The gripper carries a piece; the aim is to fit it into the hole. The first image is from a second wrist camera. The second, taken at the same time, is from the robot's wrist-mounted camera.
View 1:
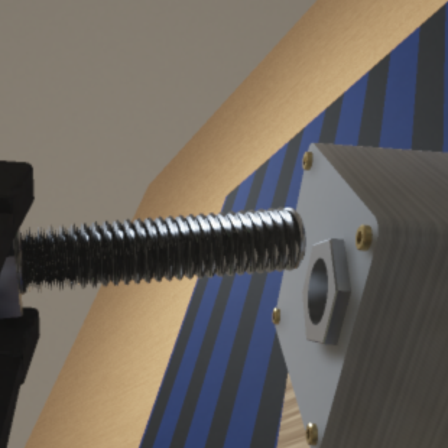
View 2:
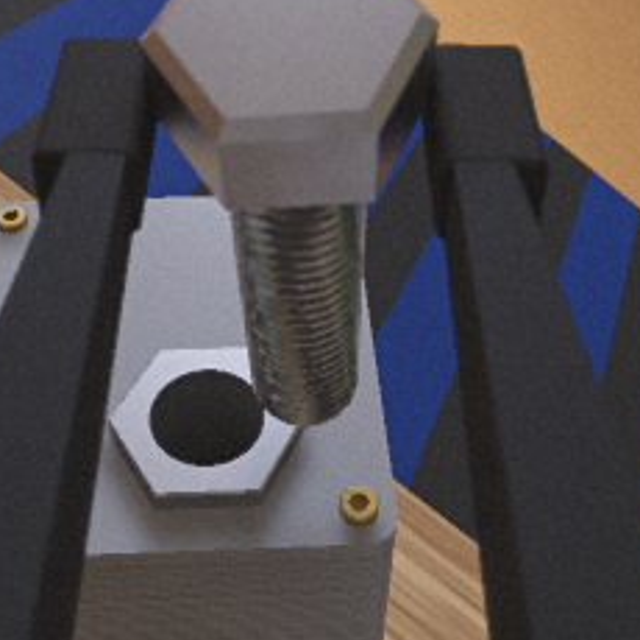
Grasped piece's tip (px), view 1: (292, 238)
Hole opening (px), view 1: (317, 291)
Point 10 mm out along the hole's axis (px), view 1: (278, 288)
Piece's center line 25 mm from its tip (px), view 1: (195, 246)
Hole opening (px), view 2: (207, 416)
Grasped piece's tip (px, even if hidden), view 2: (305, 377)
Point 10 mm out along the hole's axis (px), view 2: (205, 373)
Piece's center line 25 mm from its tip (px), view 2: (301, 296)
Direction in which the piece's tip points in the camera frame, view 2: [0.05, 0.63, 0.78]
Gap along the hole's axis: 9.3 mm
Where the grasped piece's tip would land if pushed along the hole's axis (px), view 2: (303, 416)
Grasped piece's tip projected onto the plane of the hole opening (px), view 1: (330, 241)
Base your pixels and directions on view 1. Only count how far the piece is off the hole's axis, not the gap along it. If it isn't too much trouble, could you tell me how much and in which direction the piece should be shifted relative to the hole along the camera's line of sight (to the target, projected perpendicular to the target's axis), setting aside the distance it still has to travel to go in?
6.9 mm away from the camera
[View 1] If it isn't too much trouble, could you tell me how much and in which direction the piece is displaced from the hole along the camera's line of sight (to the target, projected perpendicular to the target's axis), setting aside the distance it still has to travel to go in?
6.9 mm toward the camera
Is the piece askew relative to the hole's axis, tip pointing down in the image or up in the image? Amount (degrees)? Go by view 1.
9.1 degrees up
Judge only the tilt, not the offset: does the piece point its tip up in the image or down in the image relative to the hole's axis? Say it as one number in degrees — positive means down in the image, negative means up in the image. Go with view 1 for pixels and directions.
-9.1
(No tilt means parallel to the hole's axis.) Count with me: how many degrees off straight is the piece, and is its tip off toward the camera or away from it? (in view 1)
11.7 degrees, away from the camera.
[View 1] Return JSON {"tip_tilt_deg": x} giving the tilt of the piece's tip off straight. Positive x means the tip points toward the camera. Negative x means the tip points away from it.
{"tip_tilt_deg": -11.7}
